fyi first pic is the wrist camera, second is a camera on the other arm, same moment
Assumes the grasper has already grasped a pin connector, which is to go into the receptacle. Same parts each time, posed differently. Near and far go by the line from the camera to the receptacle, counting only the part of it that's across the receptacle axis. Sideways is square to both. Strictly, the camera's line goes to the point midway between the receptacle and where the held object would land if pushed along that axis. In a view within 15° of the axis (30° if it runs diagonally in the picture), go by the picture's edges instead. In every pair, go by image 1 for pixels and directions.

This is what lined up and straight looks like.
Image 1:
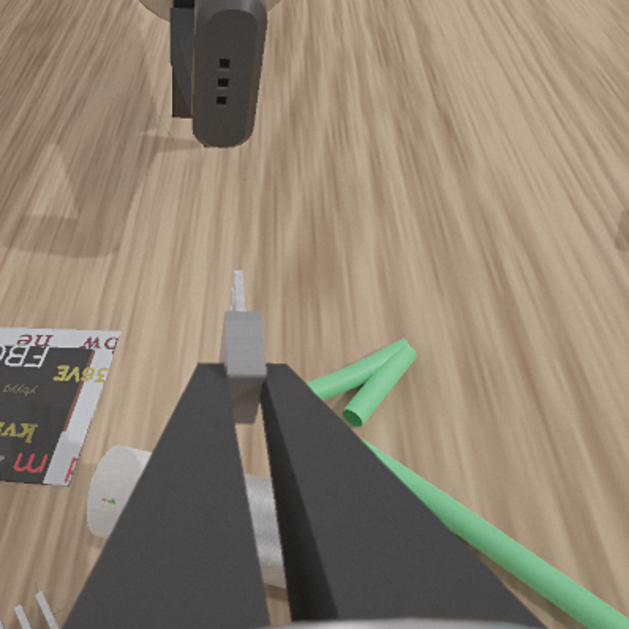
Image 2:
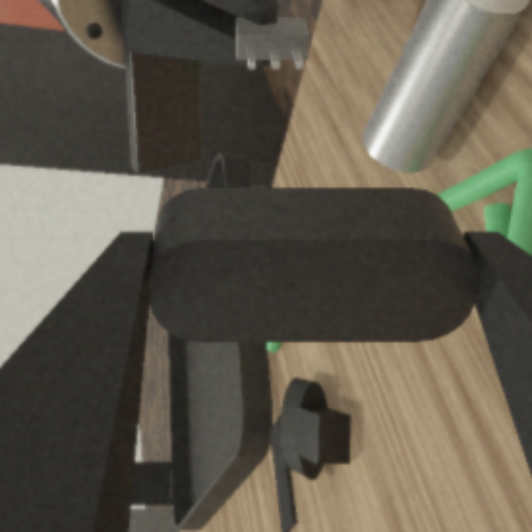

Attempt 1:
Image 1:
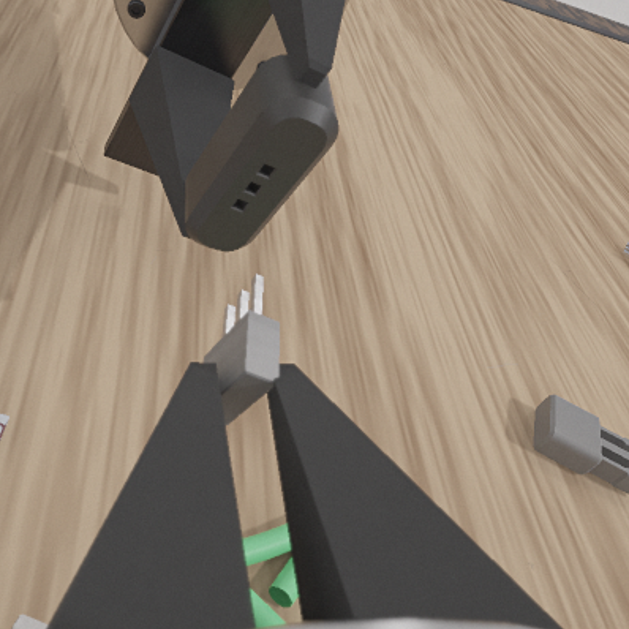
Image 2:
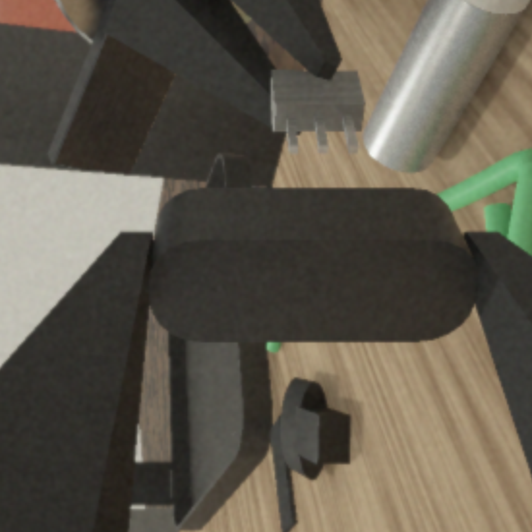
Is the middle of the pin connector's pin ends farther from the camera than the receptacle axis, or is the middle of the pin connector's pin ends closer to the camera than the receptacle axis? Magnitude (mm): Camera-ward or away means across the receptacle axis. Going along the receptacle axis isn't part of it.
farther, 4.5 mm

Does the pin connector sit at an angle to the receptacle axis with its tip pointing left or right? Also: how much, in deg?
right, 6°

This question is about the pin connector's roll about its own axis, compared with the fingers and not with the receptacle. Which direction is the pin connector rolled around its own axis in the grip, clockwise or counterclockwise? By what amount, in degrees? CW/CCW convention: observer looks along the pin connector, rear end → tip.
clockwise, 25°

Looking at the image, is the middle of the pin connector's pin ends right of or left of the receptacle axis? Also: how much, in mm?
left, 3.5 mm

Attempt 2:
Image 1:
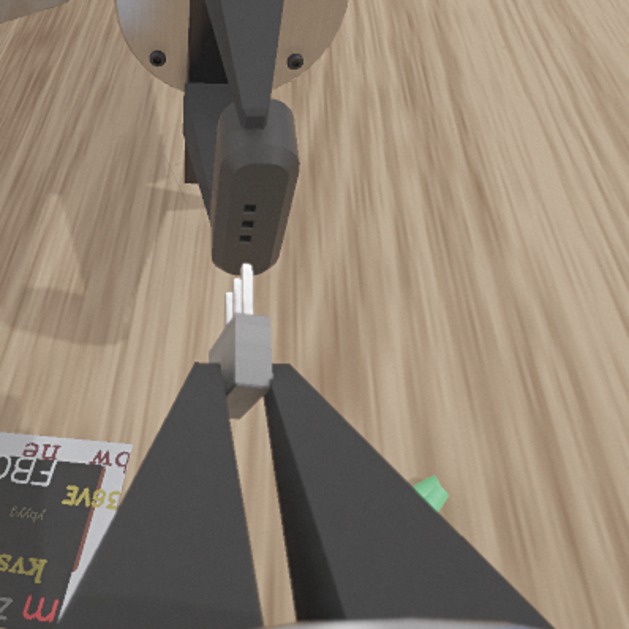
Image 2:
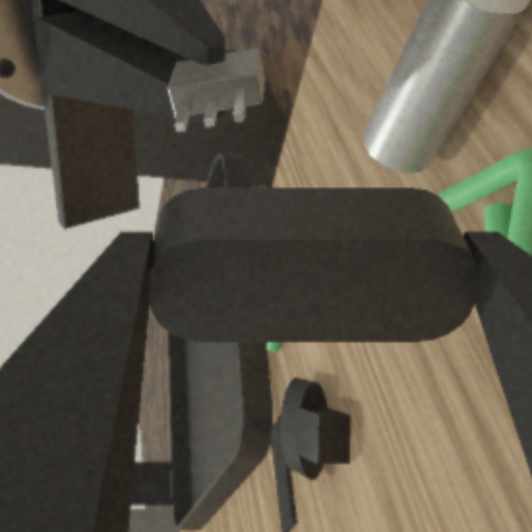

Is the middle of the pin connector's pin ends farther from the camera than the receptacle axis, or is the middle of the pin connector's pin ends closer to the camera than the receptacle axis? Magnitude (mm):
closer, 14.2 mm

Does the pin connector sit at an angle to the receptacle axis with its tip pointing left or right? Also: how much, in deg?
right, 2°

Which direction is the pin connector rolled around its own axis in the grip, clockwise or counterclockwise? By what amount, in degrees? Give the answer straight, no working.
clockwise, 12°

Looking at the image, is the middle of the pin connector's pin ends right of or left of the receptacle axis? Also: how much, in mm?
left, 2.7 mm

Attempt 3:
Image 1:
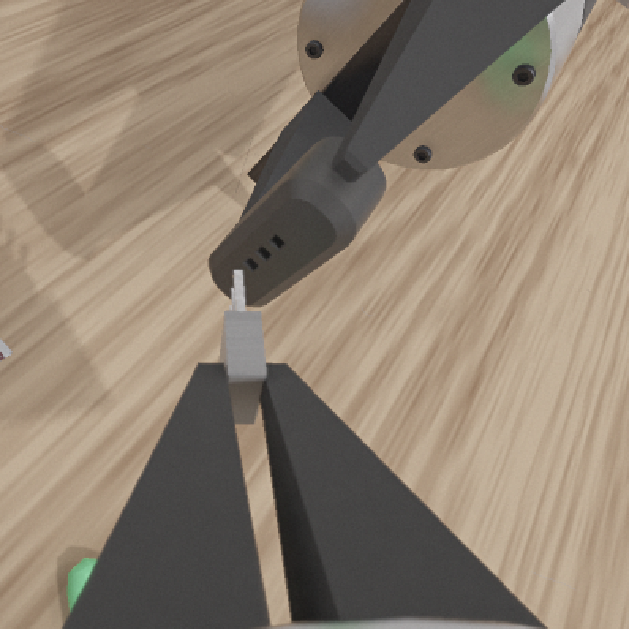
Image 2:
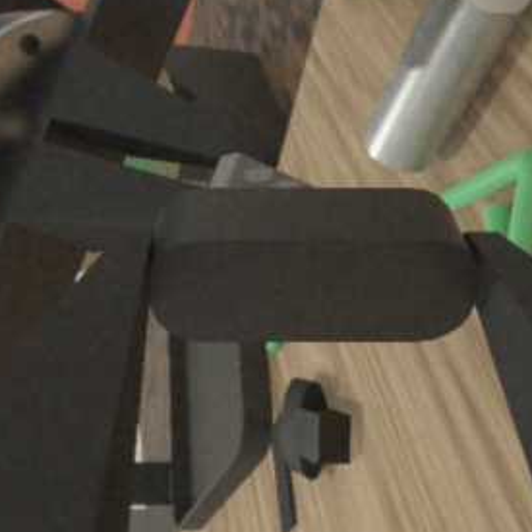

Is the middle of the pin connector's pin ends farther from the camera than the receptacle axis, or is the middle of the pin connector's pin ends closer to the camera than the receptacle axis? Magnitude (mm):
farther, 0.1 mm

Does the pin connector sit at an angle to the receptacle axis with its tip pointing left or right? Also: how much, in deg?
left, 31°

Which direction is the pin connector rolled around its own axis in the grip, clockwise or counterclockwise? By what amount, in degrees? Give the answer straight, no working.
0°

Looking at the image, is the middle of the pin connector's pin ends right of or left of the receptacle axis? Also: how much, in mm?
right, 0.1 mm

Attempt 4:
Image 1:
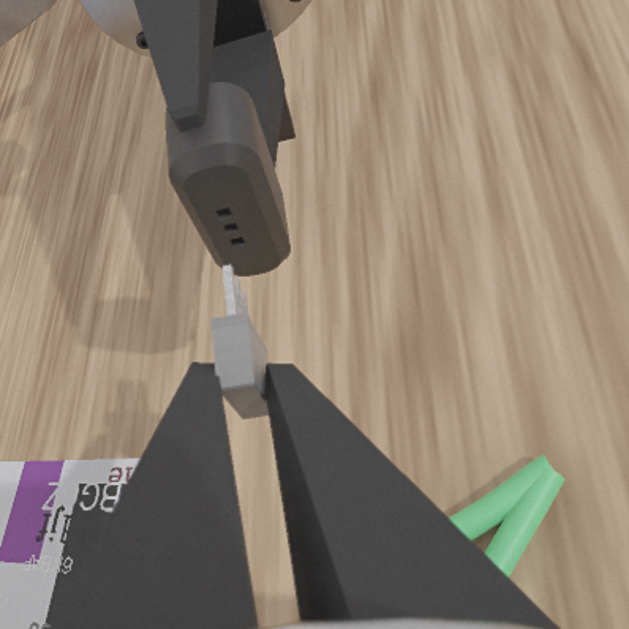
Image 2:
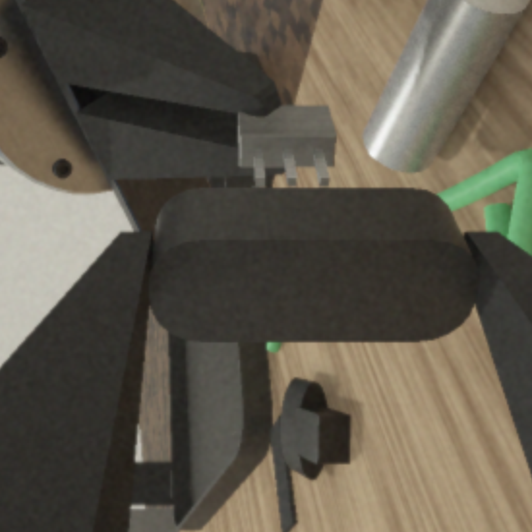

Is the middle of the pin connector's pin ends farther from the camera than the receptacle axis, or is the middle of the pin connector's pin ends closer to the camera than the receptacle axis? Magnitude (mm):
closer, 0.4 mm

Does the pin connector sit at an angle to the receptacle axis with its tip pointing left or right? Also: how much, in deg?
0°

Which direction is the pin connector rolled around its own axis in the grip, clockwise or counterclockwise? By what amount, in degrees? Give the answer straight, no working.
counterclockwise, 20°

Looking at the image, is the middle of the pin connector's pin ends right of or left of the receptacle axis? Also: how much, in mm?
left, 0.3 mm

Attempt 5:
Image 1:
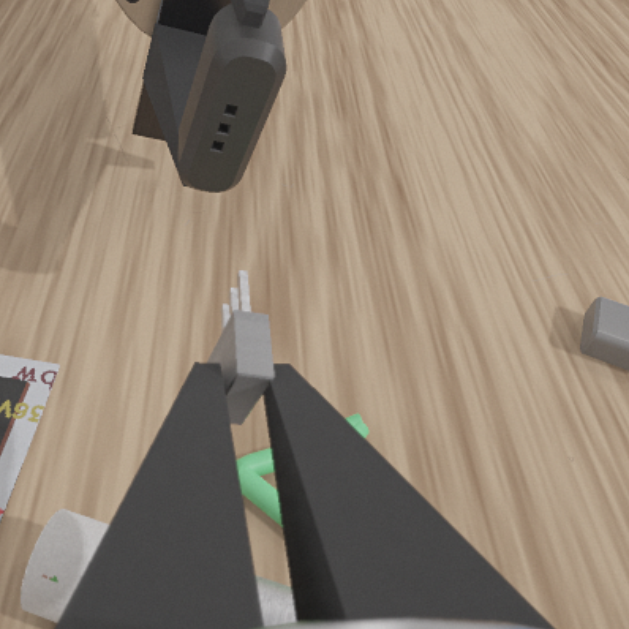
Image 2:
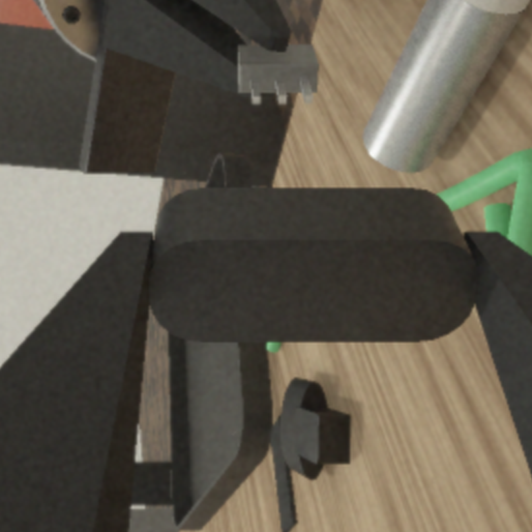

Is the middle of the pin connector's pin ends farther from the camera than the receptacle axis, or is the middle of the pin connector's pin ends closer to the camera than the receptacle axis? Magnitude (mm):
farther, 0.4 mm

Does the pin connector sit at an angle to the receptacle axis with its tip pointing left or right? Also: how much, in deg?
0°

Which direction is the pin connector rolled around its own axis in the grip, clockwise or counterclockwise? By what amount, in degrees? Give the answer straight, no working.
clockwise, 13°

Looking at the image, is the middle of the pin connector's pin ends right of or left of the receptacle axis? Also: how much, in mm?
right, 0.2 mm
